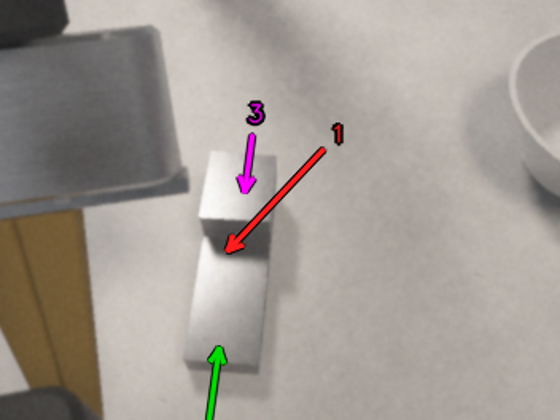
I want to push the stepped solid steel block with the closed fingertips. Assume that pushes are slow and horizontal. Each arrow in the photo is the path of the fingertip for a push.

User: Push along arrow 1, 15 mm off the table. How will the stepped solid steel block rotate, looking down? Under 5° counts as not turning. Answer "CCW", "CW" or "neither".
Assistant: CCW
